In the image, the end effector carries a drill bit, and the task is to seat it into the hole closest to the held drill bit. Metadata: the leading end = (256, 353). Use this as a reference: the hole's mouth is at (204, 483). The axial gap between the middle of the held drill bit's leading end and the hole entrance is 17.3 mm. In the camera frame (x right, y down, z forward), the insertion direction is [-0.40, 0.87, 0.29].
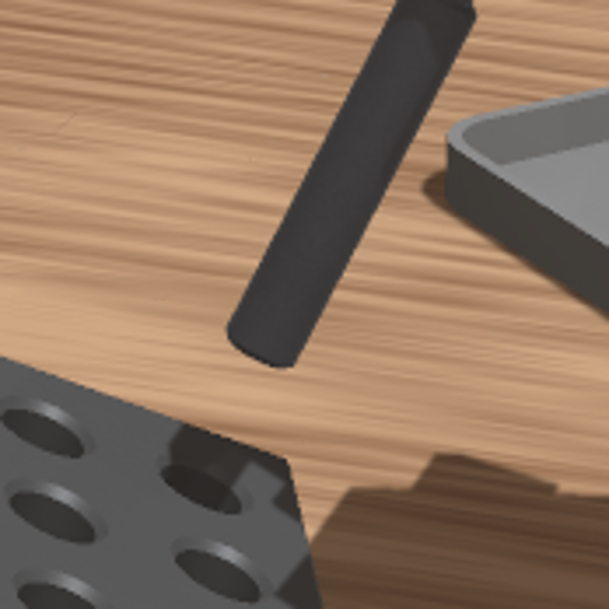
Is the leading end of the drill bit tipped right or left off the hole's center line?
left
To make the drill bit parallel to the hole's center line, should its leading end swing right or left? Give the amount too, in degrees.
2° right
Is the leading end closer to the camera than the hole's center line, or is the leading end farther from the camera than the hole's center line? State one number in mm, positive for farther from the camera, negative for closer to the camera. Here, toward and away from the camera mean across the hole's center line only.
0.9
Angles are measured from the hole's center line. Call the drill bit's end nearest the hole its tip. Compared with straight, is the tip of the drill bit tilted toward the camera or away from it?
The tip is tilted 9° toward the camera.
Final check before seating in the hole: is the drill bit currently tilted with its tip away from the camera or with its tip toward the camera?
It is tilted with its tip 9° toward the camera.
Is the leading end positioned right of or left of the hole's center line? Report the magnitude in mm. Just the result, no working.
1.2 mm left
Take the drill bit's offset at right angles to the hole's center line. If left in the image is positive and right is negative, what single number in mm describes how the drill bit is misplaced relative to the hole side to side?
+1.2 mm
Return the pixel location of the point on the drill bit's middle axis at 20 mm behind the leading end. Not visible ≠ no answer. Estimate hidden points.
(334, 204)
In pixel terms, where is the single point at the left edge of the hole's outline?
(164, 463)
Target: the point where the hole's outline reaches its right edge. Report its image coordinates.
(245, 503)
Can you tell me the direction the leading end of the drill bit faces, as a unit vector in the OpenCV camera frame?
[-0.45, 0.88, 0.13]
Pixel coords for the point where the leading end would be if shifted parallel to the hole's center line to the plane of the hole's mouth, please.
(196, 476)
